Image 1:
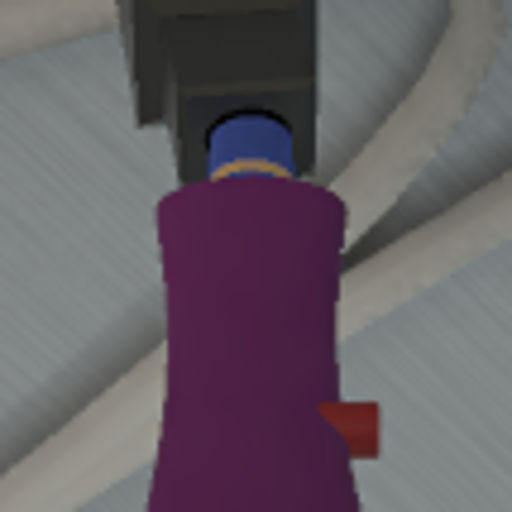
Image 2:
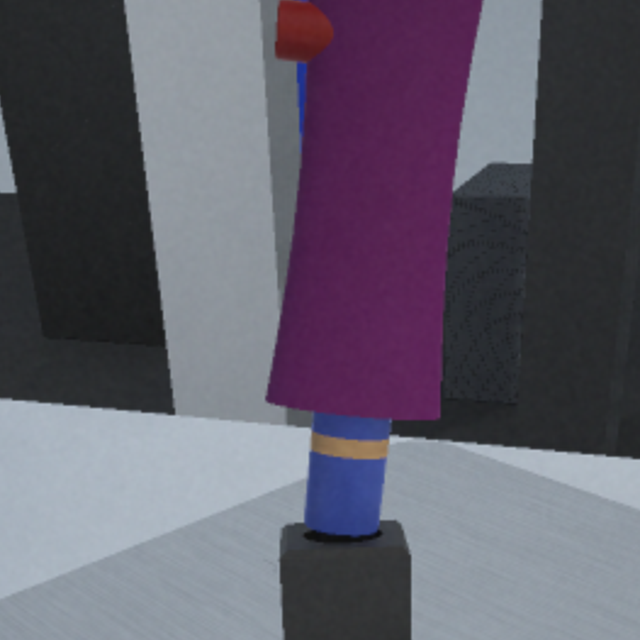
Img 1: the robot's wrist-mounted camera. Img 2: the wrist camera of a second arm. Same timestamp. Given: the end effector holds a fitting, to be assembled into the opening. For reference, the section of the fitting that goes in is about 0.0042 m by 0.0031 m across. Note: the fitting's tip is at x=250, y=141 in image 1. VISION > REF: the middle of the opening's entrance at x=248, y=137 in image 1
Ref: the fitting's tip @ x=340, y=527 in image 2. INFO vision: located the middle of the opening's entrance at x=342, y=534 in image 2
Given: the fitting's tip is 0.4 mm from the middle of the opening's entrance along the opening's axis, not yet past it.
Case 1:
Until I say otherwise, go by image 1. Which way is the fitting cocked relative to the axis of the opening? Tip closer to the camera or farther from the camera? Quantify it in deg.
farther, 2°
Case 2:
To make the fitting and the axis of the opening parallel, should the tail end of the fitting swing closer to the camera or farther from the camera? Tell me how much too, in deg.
farther, 2°
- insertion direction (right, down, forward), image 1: [-0.14, -0.61, 0.78]
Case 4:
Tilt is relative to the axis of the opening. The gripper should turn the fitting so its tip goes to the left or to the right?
So the tip goes to the left.
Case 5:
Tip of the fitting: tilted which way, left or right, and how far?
7° to the right
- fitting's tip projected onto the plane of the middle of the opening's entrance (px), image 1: x=249, y=137
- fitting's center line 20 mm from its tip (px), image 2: x=382, y=124
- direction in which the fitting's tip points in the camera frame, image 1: [-0.01, -0.61, 0.79]
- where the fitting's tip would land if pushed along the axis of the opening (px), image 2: x=341, y=534
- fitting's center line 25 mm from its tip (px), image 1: x=253, y=455
